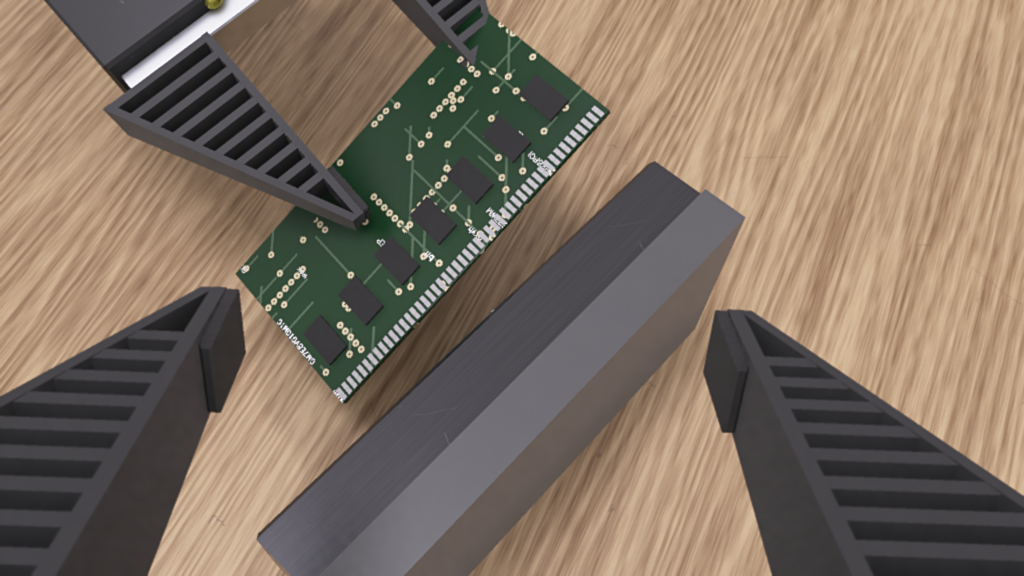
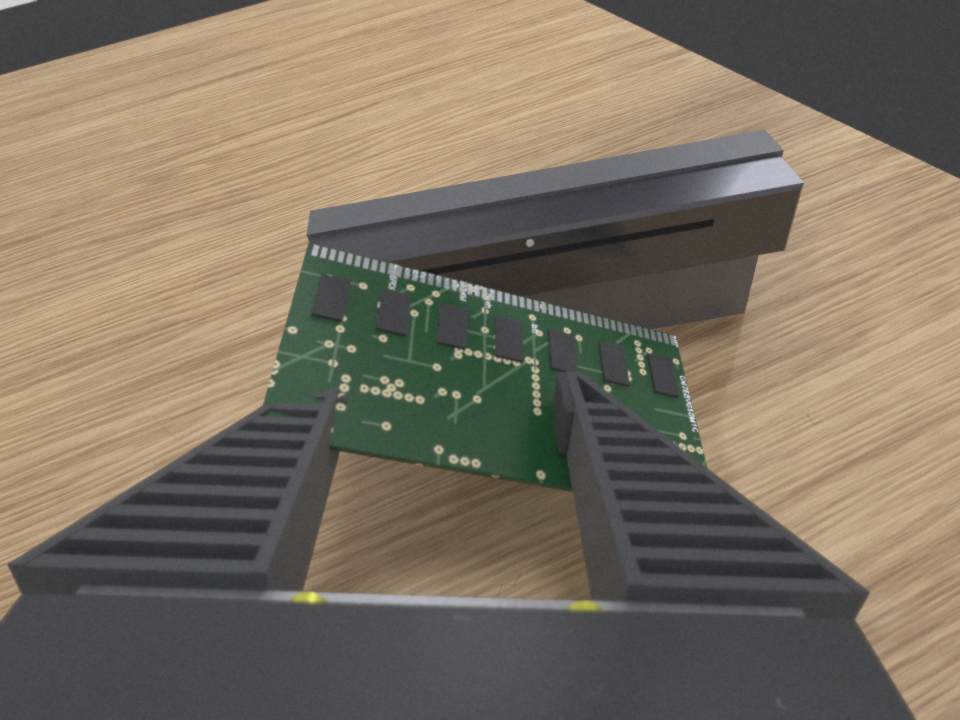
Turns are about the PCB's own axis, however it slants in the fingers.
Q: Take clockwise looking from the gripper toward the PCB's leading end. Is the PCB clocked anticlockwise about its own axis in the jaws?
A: No

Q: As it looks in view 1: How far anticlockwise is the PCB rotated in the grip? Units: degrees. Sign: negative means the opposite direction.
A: +16
